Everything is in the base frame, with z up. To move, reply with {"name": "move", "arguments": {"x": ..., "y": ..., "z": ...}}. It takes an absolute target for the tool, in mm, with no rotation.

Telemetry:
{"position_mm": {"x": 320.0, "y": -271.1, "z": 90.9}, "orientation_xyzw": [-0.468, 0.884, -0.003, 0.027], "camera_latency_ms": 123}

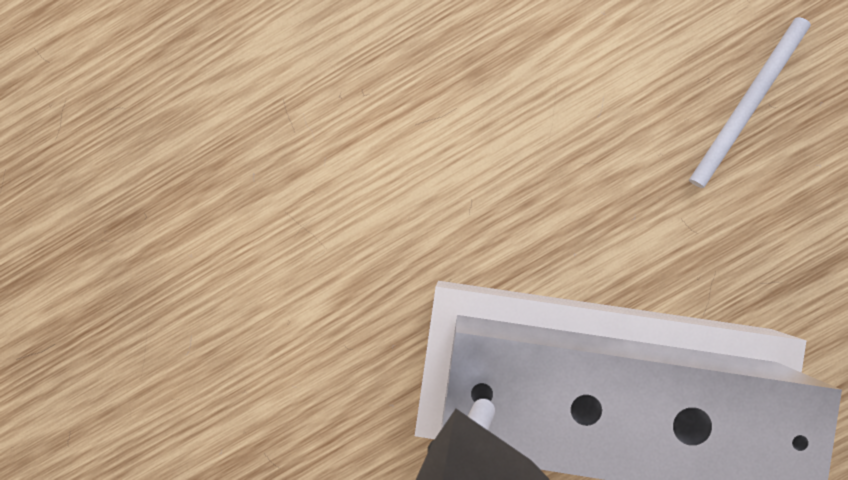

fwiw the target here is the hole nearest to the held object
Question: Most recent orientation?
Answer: [-0.468, 0.884, -0.003, 0.027]
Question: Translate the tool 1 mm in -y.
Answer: {"name": "move", "arguments": {"x": 320.0, "y": -272.1, "z": 90.9}}
